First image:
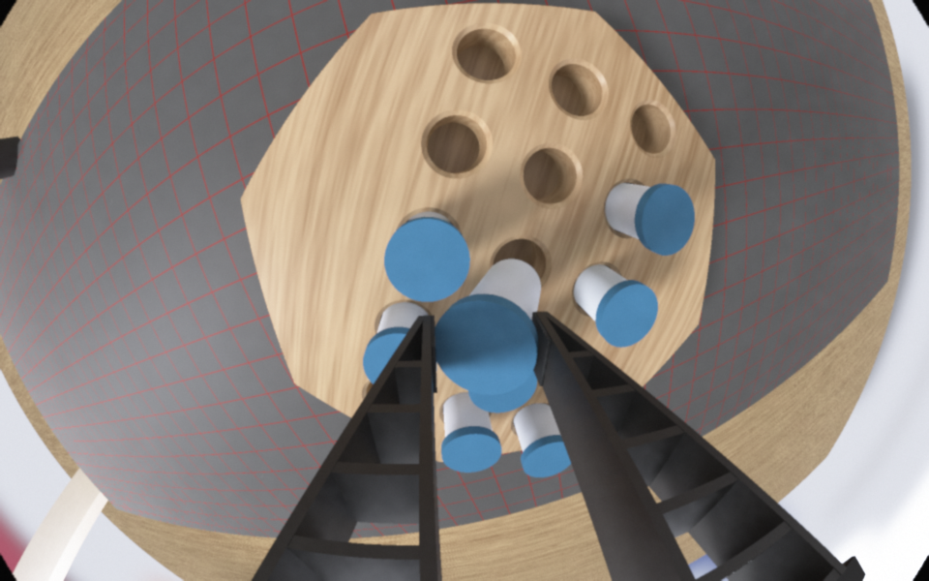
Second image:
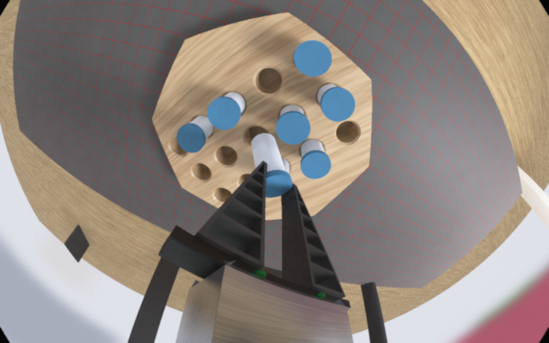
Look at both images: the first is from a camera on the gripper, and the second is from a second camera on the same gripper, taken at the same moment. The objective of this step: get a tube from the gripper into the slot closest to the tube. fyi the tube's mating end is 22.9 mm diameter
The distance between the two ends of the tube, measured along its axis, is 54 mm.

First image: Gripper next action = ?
Swing the tube's back end 21.0° right, pivoting on its tip. Shift the tube 5.8 mm right and 5.0 mm up in the image. Then guide it straight in.
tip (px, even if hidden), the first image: (512,286)
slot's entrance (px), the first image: (521,267)
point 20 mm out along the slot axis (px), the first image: (534,282)
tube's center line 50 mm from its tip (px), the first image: (485,344)
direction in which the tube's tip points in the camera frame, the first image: [0.27, -0.32, 0.91]
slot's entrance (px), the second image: (256,138)
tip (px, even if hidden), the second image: (263,142)
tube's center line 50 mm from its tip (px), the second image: (274,183)
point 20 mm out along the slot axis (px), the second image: (253,147)
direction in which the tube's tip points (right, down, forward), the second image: [-0.21, -0.73, 0.65]
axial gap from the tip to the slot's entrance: 9.8 mm
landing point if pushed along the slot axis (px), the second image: (264,138)
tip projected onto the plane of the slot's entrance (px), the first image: (507,278)
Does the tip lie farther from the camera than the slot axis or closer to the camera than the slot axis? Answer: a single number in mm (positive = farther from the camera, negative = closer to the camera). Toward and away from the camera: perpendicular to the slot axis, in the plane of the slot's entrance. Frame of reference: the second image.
-2.2
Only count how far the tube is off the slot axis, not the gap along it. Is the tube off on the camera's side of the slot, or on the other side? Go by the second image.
the camera's side
